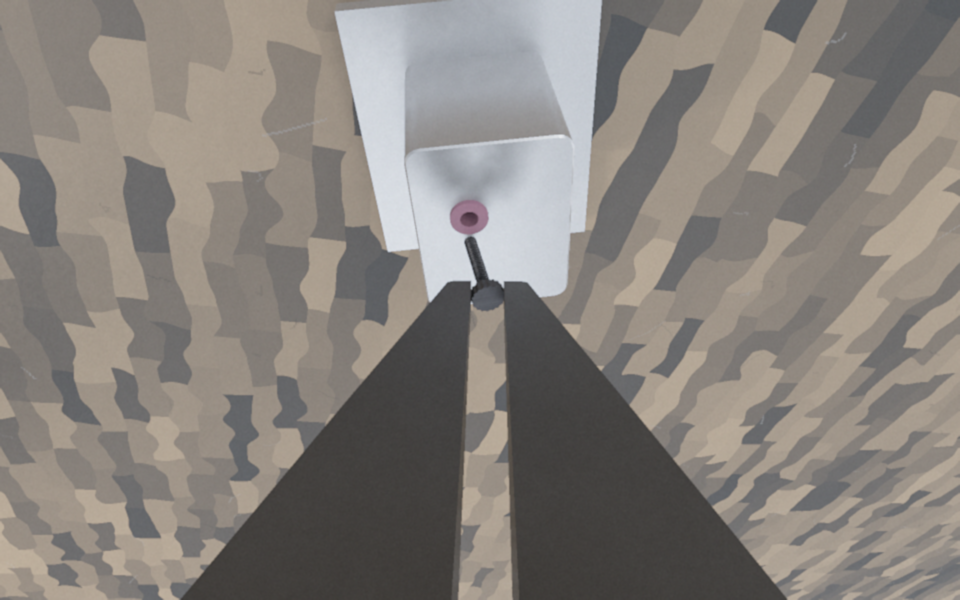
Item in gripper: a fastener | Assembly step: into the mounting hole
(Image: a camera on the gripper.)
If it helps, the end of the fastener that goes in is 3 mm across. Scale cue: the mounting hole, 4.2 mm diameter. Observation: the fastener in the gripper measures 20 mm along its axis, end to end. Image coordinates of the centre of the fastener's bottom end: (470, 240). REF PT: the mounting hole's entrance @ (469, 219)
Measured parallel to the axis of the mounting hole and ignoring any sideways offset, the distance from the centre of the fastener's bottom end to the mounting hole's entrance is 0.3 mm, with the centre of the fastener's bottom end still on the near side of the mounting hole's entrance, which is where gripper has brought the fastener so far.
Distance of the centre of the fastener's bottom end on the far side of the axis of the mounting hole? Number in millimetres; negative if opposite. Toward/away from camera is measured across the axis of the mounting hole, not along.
5.9

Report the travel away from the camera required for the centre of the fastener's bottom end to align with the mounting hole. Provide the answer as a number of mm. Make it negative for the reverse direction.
-5.9

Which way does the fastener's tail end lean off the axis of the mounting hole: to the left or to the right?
Right

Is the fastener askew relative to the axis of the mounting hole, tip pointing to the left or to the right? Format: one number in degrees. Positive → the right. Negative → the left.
-7
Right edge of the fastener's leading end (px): (476, 239)
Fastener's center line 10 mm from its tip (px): (479, 269)
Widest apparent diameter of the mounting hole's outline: 19 px
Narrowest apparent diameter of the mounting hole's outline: 15 px
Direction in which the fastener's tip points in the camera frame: [-0.21, -0.68, 0.70]
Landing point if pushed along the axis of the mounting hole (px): (469, 240)
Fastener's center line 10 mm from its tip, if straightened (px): (473, 270)
